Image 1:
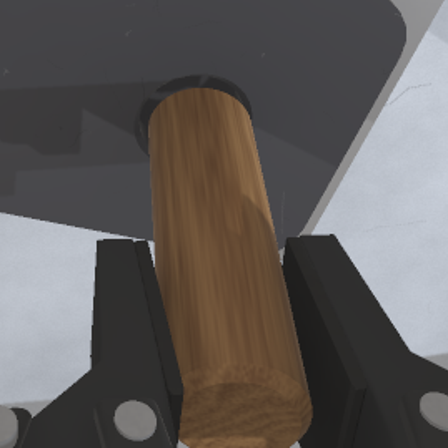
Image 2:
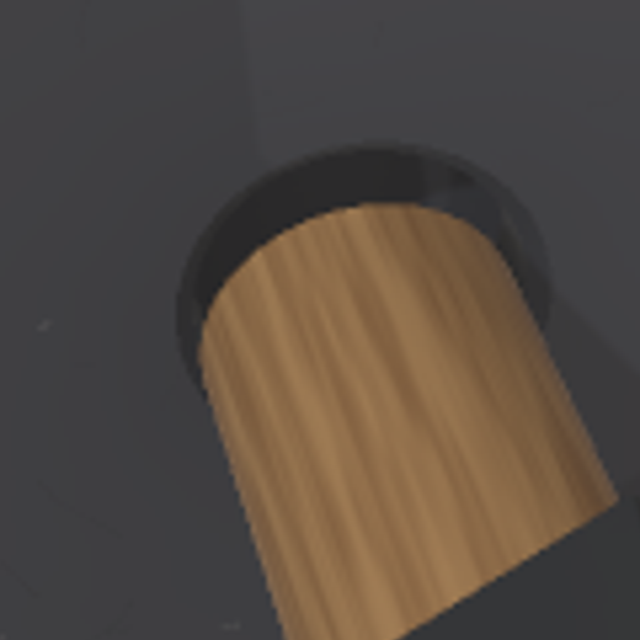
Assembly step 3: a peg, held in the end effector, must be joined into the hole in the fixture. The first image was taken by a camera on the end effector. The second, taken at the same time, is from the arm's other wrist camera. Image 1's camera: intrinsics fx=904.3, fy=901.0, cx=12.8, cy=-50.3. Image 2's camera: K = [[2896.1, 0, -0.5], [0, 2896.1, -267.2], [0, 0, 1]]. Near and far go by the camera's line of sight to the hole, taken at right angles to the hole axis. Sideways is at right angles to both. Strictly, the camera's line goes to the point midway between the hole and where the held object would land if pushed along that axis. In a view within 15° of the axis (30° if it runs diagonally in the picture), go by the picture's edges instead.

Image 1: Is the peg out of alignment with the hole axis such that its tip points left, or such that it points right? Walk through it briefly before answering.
Tip at [198, 124]
50 mm back along its center line: [228, 354]
If it were straight, that would be at [281, 355]
The difference has a component of 48.8 px left
At about 7.51 px/mm, that's 48.8 / 7.51 = 6.5 mm
Its rear end leans asin(6.5 / 50) = 7° that way, so its tip points right
Final answer: Right

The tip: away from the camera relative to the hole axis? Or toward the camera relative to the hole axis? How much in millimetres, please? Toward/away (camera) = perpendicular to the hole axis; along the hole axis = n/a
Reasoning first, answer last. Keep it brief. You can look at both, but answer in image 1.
Image 1: tip at [198, 124], hole at [192, 122]
Image 2: tip at [352, 315], hole at [364, 306]
Let g be the gap along the axis, d the offset away from image 1's camera, and s the offset to the right in image 1
s ≈ 0.9 mm
In image 1 it looks 0.5 mm out along the axis: 0.64 g + 0.77 d = 0.5
In image 2 it looks 0.3 mm out along the axis: 0.59 g - 0.54 d - 0.6 s = 0.3
Solving: g = 1.1 mm, d = -0.3 mm
Final answer: Toward, 0.3 mm

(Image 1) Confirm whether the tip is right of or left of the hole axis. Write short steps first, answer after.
Tip at [198, 124], hole at [192, 122]
Gap along the axis ≈ 1.2 mm
Pushed straight in, it lands at [197, 120]
Its miss has a component of 5.1 px right
Scale that way ≈ 5.46 px/mm
Offset = 5.1 / 5.46 = 0.9 mm
Final answer: Right
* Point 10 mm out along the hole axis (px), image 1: [205, 158]
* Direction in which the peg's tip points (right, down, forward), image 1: [0.10, -0.45, 0.89]
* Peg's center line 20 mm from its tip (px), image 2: [453, 571]
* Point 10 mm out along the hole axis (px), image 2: [397, 411]
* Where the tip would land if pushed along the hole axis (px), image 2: [348, 303]

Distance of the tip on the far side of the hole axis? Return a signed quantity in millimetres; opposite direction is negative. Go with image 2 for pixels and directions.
-0.5

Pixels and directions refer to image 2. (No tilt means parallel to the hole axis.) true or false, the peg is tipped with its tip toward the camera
true

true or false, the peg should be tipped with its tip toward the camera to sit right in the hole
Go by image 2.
false

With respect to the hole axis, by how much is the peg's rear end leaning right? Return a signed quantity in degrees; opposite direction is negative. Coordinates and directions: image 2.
3
